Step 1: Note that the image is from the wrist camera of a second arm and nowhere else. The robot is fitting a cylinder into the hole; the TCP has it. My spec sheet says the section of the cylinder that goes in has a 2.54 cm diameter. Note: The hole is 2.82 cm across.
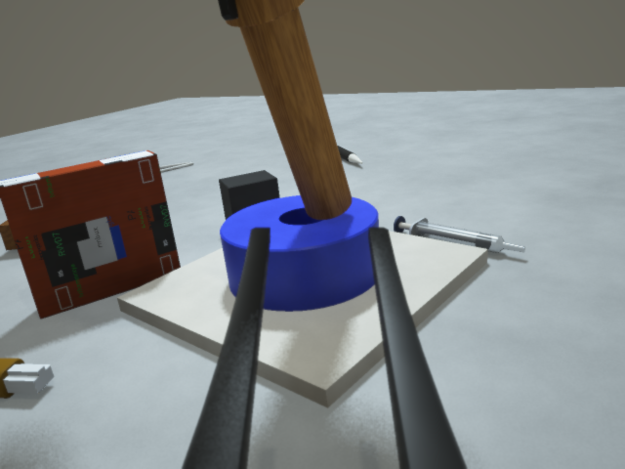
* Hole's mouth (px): (304, 215)
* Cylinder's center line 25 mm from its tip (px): (316, 165)
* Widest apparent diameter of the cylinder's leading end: 48 px
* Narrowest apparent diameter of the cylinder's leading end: 29 px
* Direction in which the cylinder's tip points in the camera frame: [0.26, 0.73, 0.63]
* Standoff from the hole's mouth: 6.9 mm
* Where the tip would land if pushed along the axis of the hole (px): (329, 216)

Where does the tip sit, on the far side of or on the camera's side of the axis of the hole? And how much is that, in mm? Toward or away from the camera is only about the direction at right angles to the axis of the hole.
Camera's side, 5.1 mm

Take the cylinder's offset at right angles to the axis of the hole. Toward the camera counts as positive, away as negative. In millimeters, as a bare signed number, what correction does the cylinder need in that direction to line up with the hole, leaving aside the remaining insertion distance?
-5.1

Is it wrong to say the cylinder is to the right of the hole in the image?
No

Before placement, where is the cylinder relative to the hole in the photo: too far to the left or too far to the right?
It's too far to the right.

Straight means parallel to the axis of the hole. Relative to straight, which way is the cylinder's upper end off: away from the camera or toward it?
Its upper end is off toward the camera.

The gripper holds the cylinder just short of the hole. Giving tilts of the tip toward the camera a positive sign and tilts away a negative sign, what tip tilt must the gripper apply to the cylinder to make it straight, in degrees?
+19°

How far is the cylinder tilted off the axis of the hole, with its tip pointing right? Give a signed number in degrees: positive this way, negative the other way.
10

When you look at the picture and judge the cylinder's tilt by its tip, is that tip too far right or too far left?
The tip is too far right.
